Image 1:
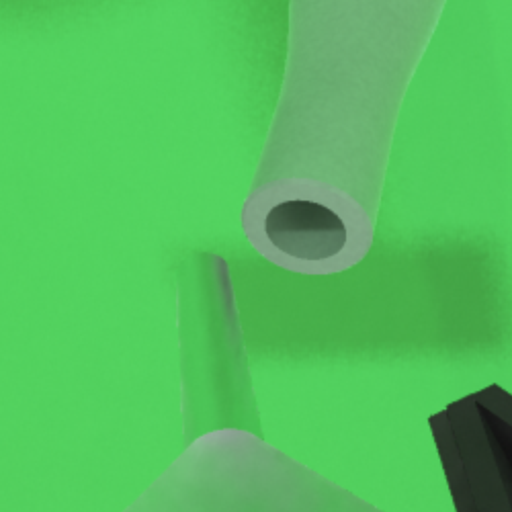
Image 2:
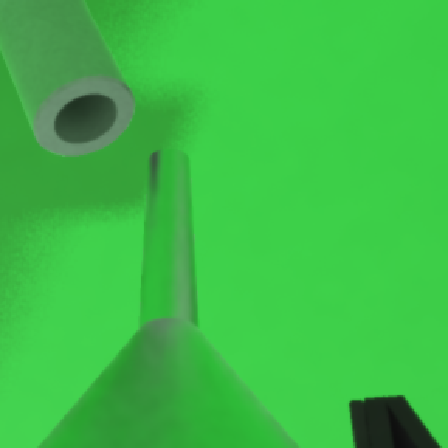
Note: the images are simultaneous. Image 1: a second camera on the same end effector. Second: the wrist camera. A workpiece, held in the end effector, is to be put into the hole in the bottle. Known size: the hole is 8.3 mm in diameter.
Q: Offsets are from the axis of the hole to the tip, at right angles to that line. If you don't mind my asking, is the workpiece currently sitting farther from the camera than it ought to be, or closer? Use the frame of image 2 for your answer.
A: farther
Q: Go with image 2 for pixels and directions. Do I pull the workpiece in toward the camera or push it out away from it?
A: Pull it in toward the camera, 4.8 mm.
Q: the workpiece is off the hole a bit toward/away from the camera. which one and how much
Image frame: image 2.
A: away, 4.8 mm
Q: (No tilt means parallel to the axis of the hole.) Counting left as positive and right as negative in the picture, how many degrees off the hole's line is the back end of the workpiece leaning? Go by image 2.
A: 21°
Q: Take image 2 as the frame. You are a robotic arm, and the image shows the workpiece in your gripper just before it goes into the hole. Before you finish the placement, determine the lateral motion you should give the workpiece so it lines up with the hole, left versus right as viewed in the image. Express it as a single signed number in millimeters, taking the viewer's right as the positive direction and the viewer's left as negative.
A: -6.9 mm
